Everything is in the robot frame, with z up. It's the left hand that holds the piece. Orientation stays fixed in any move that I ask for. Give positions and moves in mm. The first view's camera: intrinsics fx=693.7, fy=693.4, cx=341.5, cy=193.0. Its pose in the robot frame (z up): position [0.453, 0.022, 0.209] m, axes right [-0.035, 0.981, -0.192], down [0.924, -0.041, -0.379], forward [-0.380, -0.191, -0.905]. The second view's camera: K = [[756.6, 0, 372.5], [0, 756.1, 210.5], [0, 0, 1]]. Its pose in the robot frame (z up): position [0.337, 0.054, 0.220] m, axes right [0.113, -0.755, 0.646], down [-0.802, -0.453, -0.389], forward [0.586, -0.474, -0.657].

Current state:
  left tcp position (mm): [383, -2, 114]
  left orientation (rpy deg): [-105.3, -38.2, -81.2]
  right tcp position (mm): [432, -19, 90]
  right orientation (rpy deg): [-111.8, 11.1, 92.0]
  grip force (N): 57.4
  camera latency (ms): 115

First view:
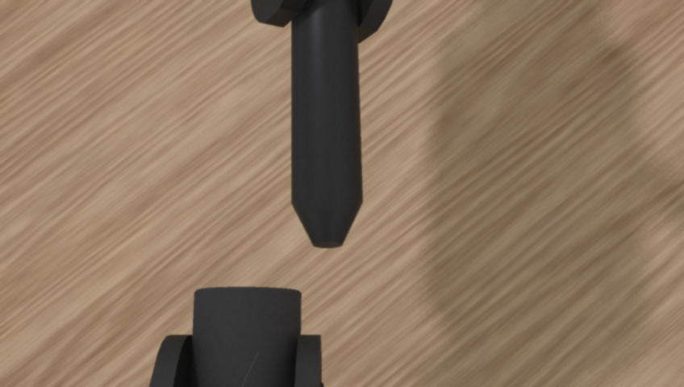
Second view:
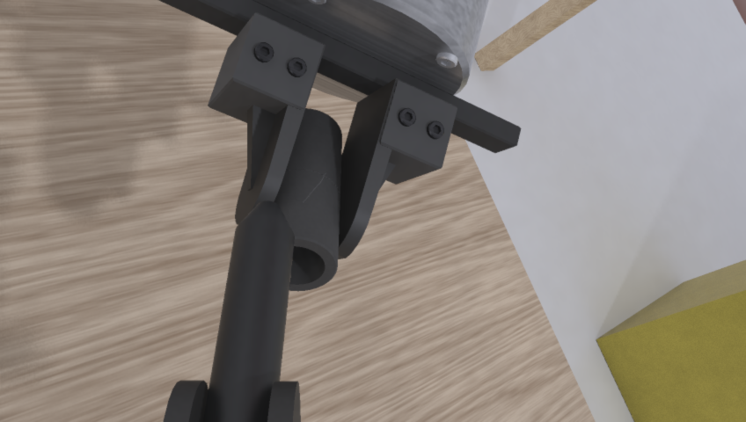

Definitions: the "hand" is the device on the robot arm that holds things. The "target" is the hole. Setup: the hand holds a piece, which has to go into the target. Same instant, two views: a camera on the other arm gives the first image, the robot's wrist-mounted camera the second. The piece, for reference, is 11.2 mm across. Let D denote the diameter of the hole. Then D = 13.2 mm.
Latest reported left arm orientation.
[-105.3, -38.2, -81.2]

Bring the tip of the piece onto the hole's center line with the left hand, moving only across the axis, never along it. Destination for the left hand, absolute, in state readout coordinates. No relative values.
[380, -20, 98]
